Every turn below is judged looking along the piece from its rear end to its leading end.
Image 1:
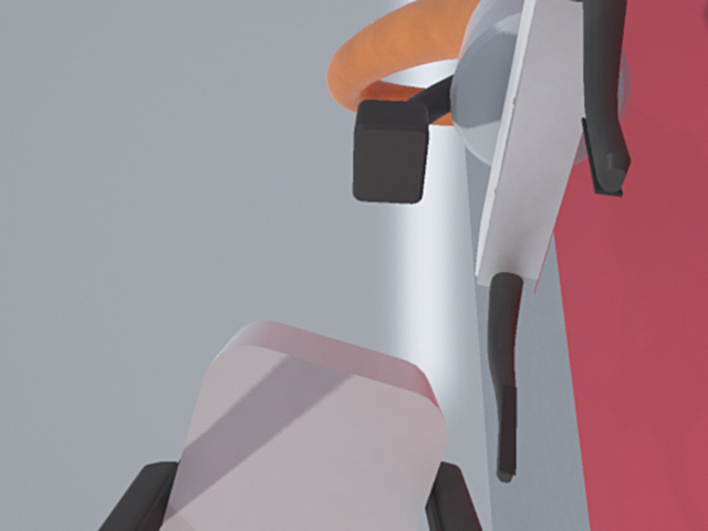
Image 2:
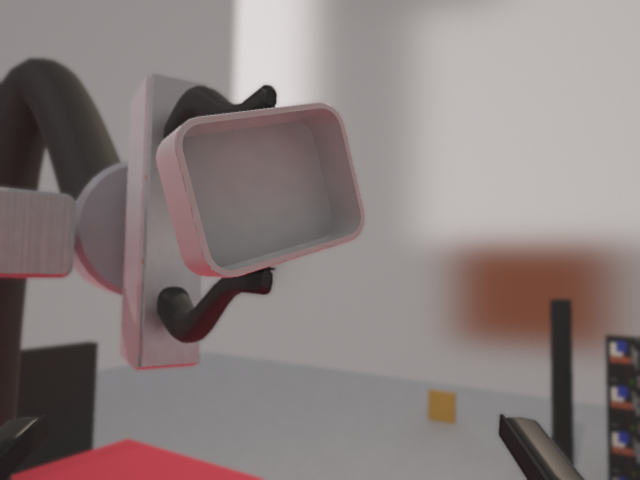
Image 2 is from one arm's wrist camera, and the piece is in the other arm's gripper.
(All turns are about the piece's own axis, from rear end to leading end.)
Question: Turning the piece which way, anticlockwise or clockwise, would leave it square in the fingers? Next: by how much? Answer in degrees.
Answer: 17 degrees anticlockwise

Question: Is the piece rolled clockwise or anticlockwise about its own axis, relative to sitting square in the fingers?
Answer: Clockwise

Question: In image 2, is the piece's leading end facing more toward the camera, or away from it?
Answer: Toward
